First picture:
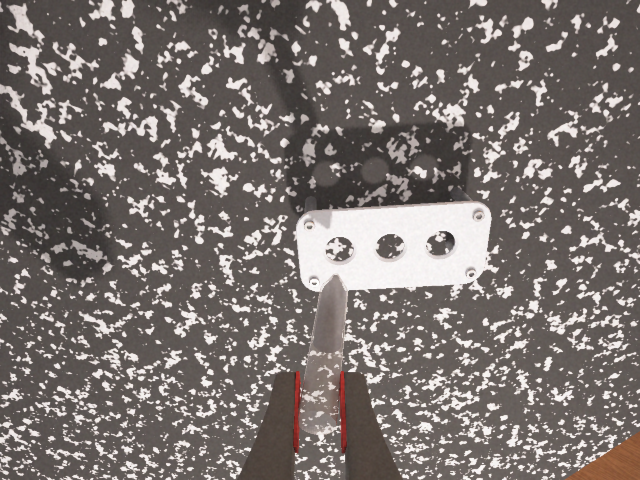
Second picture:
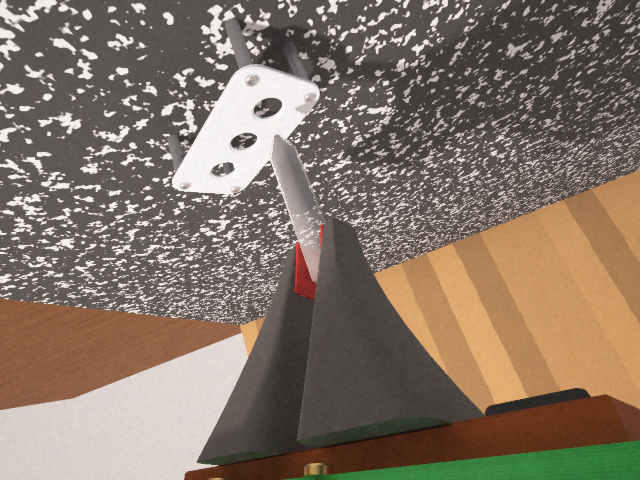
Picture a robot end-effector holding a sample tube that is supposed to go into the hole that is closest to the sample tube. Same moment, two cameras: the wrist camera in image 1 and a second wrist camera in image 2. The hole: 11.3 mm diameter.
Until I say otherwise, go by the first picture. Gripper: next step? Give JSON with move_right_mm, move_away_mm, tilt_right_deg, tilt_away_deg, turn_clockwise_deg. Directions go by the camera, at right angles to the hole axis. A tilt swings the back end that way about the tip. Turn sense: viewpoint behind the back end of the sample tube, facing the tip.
{"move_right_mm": 2.1, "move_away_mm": -2.8, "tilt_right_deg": 7, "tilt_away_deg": -6, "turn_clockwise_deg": 0}

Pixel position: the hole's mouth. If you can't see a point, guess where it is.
[339, 250]

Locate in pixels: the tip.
[336, 275]

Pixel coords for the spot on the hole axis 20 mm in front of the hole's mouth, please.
[342, 277]

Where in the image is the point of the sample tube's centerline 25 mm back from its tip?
[329, 325]

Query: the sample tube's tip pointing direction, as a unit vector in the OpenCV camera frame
[0.12, -0.54, 0.83]

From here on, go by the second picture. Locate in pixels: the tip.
[276, 135]

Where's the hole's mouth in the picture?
[268, 110]

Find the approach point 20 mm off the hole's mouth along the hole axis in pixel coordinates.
[284, 153]

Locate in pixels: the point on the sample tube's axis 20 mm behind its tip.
[291, 177]

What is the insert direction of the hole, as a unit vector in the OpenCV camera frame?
[-0.32, -0.89, 0.32]

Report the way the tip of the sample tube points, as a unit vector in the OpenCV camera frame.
[-0.31, -0.82, 0.47]

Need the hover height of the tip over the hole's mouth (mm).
14.0

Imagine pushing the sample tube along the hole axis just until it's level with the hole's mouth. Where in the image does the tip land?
[265, 104]

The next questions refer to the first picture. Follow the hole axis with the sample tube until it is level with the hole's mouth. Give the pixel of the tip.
[334, 257]
